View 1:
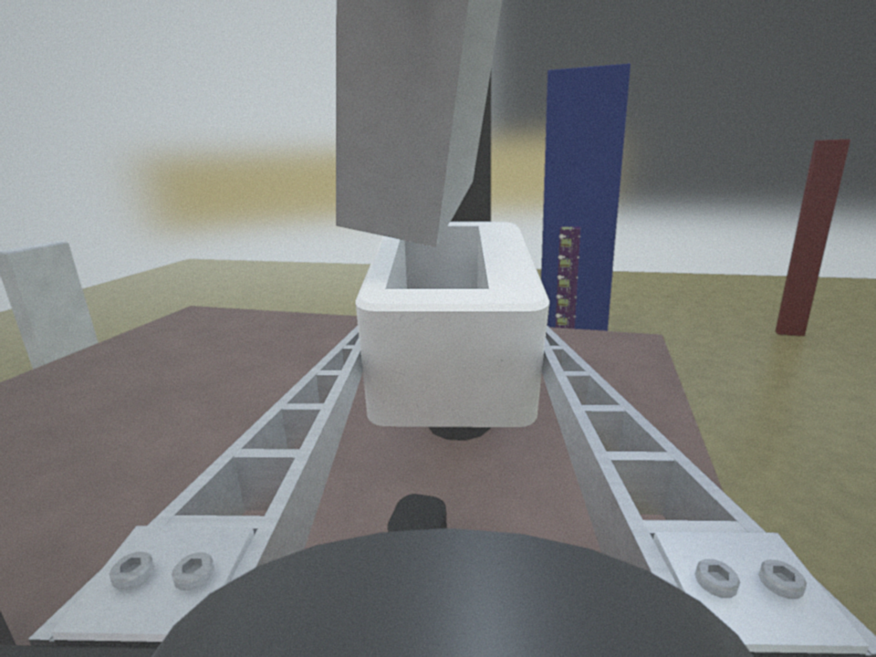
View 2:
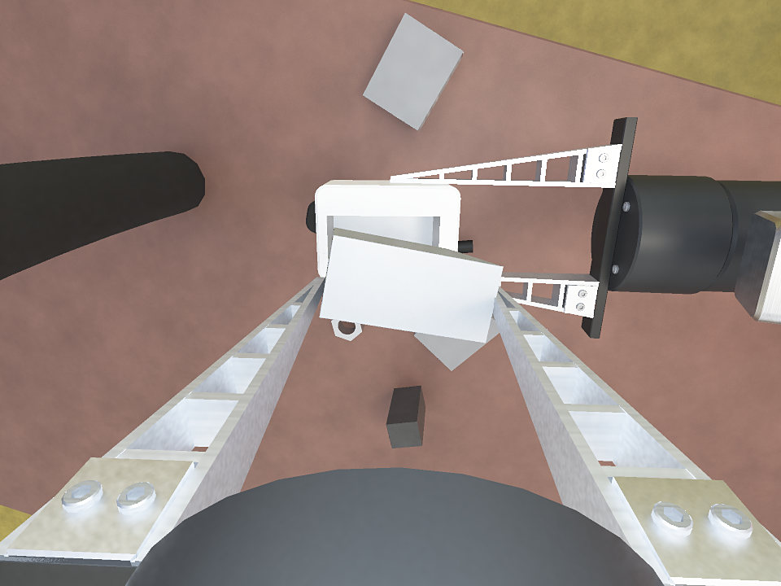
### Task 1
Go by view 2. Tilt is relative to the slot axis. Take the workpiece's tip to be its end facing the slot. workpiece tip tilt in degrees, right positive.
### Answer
-6.2
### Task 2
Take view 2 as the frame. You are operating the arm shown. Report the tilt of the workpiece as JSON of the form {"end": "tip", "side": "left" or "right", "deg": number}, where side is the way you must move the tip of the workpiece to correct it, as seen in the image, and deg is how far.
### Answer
{"end": "tip", "side": "right", "deg": 6.2}
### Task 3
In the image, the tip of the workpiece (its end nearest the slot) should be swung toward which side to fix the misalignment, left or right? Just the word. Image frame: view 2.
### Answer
right
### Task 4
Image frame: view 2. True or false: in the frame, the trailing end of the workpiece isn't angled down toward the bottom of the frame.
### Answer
True
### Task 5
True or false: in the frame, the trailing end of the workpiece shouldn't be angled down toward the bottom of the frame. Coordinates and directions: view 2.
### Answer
False
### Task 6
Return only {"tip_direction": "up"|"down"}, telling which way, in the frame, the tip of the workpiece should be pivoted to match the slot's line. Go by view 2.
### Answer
{"tip_direction": "up"}
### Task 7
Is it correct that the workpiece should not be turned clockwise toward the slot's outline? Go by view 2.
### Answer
Yes
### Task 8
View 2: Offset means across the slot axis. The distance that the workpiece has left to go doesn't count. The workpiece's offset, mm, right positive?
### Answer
1.8 mm
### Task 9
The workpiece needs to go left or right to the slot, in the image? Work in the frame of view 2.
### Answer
Left
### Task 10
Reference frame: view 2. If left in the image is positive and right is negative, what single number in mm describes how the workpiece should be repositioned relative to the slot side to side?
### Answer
+1.8 mm
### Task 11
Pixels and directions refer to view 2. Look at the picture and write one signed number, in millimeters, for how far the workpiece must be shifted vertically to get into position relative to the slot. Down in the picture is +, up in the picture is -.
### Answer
-7.7 mm
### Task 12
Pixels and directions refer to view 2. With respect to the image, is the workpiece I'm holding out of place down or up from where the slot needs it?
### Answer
down
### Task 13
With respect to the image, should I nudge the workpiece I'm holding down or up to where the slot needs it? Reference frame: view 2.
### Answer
up
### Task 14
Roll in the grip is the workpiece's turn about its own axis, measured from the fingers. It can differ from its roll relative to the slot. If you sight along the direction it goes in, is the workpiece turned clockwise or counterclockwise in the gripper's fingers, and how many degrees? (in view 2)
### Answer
Clockwise, 9.9 degrees
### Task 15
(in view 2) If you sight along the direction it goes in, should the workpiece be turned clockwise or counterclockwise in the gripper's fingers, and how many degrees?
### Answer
Counterclockwise, 9.9 degrees
